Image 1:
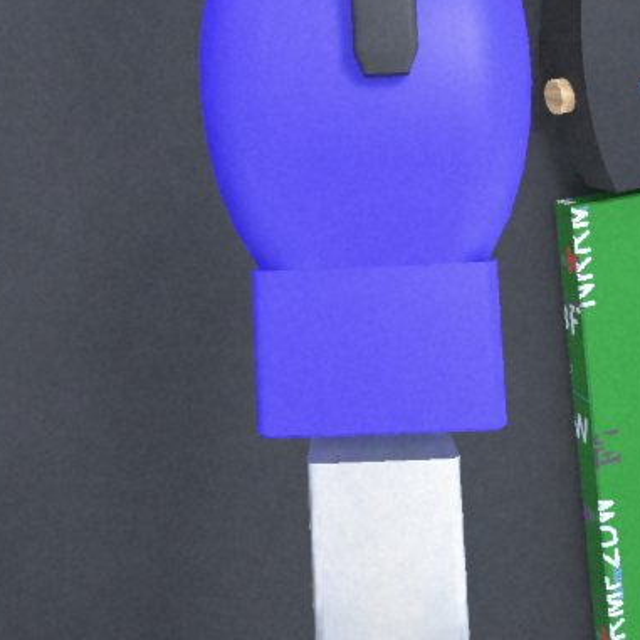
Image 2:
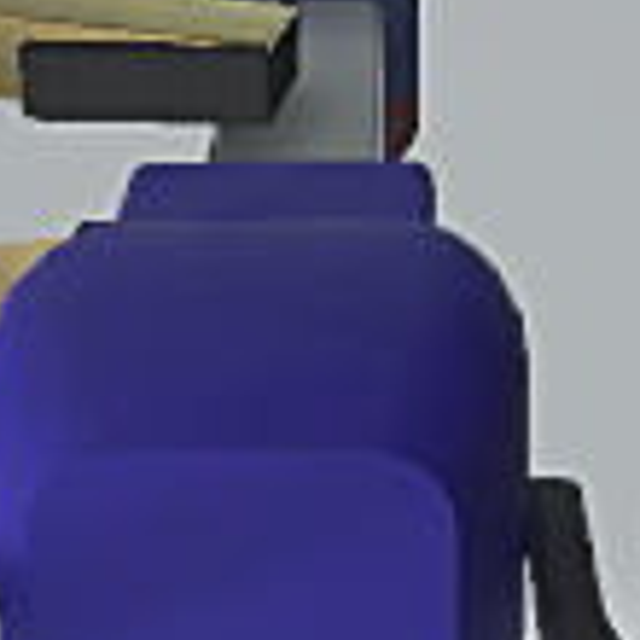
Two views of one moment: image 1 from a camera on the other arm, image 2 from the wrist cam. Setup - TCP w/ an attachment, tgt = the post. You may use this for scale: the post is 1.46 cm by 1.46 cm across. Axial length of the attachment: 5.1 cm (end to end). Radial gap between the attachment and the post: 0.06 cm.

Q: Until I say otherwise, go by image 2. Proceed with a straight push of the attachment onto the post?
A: Yes. It's lined up and straight, so guide it straight on.
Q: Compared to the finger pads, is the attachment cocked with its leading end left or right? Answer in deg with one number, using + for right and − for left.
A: 0
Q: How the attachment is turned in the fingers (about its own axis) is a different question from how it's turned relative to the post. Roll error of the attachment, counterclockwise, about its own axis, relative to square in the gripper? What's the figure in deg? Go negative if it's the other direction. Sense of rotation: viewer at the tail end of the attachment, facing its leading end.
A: 0
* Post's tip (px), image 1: (381, 441)
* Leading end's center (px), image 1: (379, 407)
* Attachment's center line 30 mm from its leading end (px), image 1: (365, 118)
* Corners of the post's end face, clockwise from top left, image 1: (313, 427), (445, 422), (460, 458), (305, 464)
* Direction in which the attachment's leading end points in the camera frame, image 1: [0.05, 1.00, -0.09]
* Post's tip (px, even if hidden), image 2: (287, 287)
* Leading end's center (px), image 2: (285, 302)
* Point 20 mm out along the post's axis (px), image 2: (275, 386)
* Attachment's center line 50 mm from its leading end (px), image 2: (246, 620)
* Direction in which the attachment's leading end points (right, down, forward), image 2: [-0.01, -0.37, 0.93]
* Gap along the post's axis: 0.003 m
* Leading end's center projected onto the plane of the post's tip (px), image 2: (287, 287)
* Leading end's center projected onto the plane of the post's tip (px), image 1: (381, 441)
